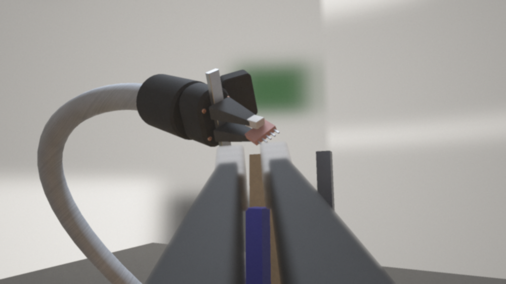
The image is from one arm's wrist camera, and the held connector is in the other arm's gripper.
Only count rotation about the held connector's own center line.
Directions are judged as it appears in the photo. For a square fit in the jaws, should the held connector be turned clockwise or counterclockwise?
Clockwise

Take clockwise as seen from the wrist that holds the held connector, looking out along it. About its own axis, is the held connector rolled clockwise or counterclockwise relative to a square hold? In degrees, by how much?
Clockwise, 17.7 degrees

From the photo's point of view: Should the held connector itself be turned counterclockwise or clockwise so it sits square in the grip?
Clockwise
